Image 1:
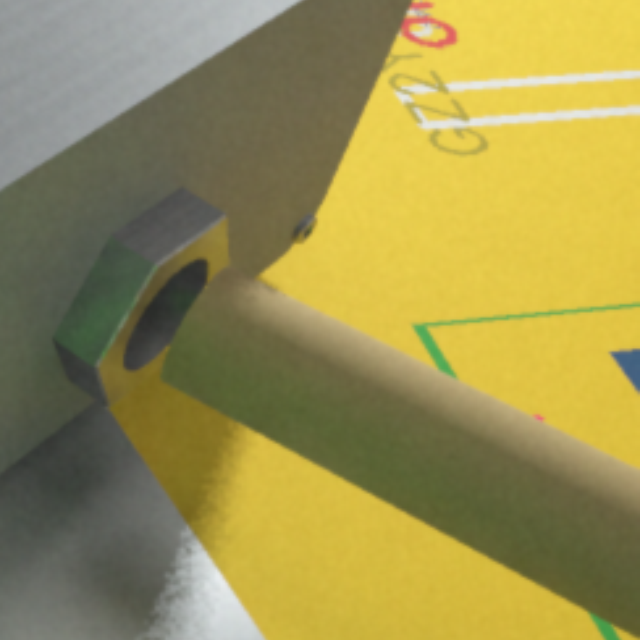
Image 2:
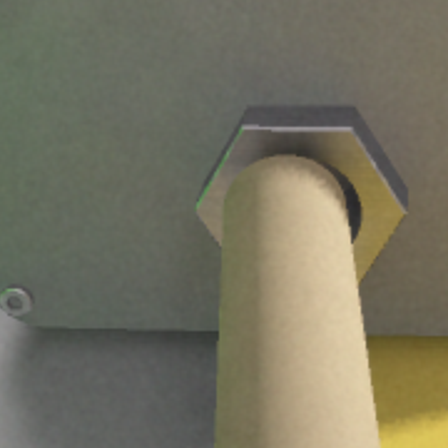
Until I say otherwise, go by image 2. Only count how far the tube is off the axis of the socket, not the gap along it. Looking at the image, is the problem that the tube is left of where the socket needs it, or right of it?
It's left of it.
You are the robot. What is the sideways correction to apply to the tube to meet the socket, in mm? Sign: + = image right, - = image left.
+2.2 mm
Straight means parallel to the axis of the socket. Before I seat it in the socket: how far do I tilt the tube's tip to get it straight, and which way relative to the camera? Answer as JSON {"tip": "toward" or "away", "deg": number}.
{"tip": "toward", "deg": 2}
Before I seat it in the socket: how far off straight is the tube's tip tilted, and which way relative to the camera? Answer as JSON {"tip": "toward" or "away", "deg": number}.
{"tip": "away", "deg": 2}
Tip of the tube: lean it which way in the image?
Right
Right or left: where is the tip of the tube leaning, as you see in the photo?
left
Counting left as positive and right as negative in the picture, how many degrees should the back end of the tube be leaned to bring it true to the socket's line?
7°
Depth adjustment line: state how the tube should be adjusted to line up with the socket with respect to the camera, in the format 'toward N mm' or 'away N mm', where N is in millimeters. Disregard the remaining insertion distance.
away 2.7 mm
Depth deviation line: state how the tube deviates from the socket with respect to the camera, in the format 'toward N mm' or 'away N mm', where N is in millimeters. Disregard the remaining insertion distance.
toward 2.7 mm
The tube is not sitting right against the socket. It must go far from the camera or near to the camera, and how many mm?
Far from the camera, by 2.7 mm.
